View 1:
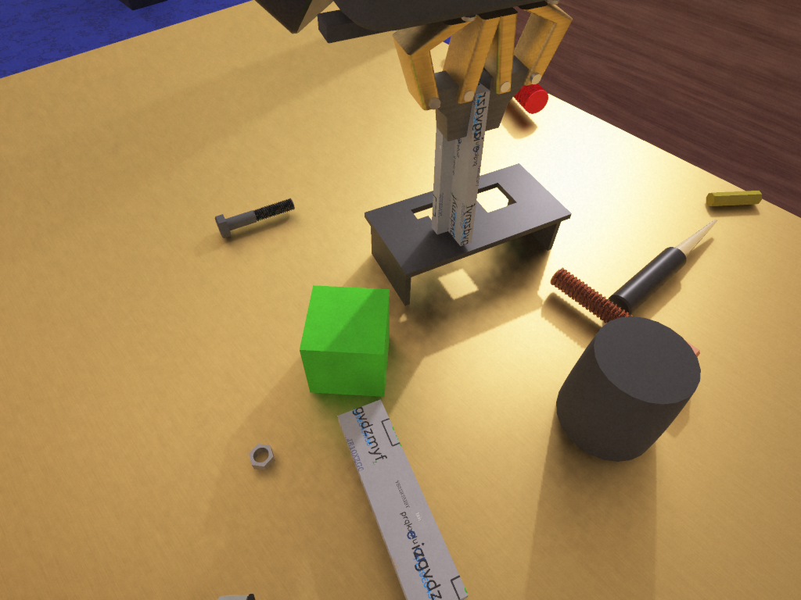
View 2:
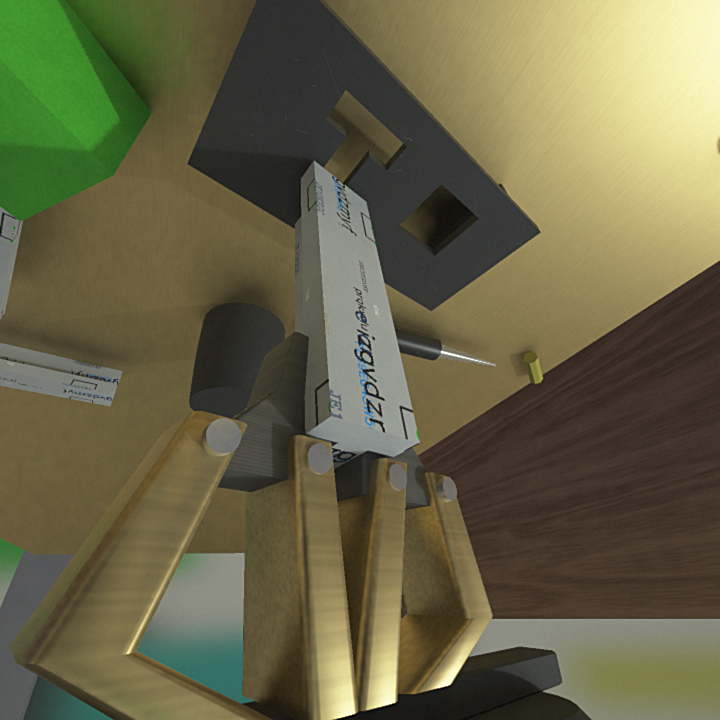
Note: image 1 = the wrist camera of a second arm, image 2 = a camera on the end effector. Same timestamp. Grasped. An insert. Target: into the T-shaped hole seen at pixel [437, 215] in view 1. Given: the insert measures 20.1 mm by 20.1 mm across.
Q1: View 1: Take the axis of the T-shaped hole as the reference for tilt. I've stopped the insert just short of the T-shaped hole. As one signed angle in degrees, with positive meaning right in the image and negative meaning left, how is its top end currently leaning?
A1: -2°
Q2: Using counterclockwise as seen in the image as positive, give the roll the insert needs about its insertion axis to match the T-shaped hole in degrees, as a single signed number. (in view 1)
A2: 2
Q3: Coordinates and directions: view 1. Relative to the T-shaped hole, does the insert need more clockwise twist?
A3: No.
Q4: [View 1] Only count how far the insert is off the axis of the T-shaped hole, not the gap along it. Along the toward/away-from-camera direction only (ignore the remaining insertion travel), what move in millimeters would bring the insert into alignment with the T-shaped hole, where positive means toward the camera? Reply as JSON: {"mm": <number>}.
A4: {"mm": -14}
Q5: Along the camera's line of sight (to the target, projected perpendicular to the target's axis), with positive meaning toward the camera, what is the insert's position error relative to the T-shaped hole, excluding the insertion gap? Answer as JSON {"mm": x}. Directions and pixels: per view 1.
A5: {"mm": 14}
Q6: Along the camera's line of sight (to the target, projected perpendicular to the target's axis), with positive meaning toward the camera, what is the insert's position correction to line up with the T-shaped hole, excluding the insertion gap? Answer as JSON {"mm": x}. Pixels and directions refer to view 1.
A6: {"mm": -14}
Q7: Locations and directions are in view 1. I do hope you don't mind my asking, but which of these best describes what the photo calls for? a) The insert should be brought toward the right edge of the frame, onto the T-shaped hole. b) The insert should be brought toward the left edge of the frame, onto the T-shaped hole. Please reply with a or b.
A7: b
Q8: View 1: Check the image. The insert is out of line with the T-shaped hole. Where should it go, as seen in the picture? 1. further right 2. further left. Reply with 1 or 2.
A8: 2
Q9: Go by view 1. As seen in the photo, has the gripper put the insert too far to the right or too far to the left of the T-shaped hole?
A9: It has put it too far to the right.
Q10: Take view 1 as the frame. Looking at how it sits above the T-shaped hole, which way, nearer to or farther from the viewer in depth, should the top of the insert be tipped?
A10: Toward the viewer
